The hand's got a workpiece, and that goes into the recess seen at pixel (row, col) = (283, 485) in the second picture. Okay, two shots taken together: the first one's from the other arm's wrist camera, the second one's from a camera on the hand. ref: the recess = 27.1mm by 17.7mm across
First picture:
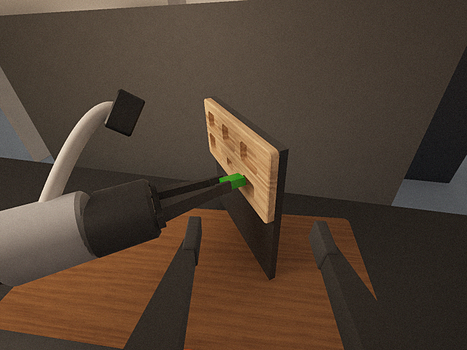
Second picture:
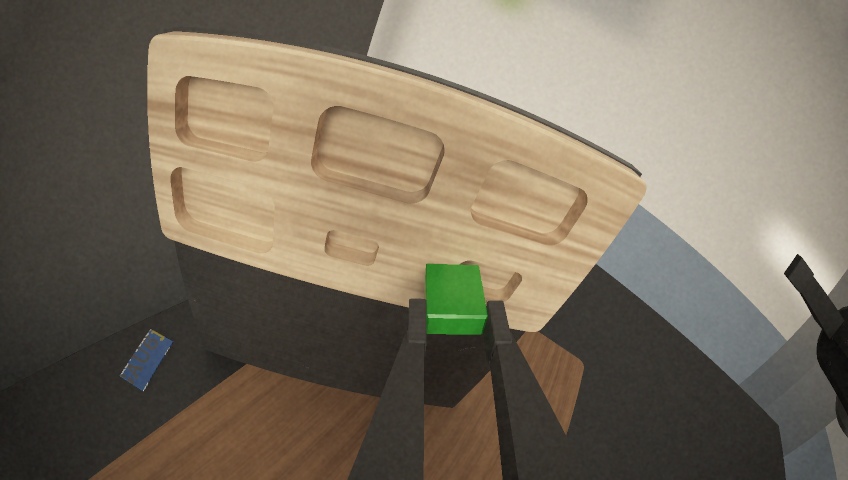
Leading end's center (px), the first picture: [242, 178]
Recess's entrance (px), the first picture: [248, 186]
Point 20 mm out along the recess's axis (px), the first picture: [231, 191]
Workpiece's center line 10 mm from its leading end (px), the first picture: [234, 181]
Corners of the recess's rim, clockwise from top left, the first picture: [242, 173], [254, 186], [254, 199], [243, 185]
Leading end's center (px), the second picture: [451, 272]
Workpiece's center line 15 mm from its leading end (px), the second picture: [453, 303]
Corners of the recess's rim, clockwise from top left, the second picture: [462, 258], [526, 274], [505, 304], [444, 290]
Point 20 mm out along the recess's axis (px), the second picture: [492, 323]
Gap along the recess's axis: 0.2 mm
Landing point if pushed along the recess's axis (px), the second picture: [451, 272]
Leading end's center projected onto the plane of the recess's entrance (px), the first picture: [242, 178]
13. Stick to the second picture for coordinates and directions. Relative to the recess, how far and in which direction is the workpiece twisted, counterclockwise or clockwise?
It's twisted 16° counterclockwise.
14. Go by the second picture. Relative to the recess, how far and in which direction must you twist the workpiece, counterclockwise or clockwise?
Twist it 16° clockwise.
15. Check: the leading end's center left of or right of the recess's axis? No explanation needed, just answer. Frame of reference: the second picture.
Left
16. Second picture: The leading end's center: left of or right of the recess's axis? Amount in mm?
12.3 mm left
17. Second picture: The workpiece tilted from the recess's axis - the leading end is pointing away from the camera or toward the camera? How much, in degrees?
0 degrees
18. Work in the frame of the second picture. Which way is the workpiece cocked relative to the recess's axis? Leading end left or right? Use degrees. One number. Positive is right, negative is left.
0
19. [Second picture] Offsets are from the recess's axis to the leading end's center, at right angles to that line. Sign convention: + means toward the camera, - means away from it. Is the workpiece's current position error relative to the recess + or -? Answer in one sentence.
The error is +.
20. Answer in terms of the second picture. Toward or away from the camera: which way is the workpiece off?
Toward the camera
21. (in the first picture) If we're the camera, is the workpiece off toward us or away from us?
away from us
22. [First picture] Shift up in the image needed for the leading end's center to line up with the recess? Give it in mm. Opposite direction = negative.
-10.1
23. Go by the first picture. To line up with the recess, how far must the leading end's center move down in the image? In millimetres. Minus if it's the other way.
+10.1
